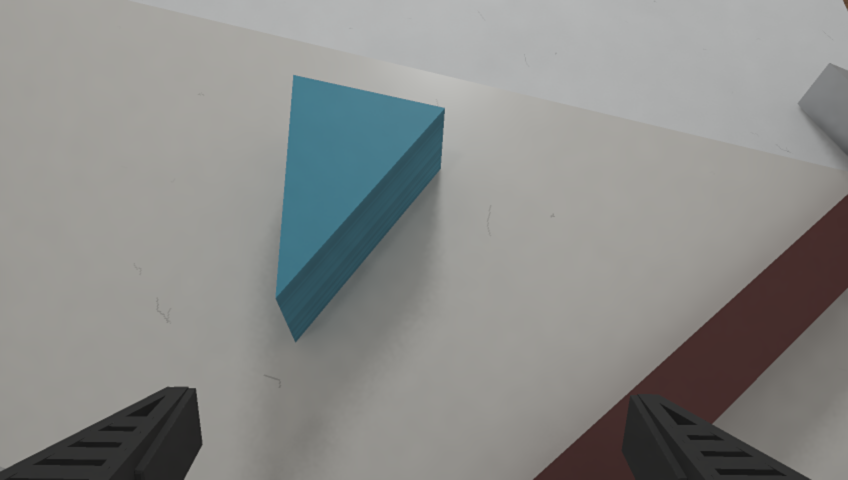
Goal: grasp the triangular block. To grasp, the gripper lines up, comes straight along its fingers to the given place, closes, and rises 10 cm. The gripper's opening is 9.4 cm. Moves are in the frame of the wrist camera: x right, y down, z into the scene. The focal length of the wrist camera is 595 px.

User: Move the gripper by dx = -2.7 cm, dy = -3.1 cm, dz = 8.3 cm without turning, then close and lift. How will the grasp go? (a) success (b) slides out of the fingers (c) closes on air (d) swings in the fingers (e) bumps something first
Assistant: a
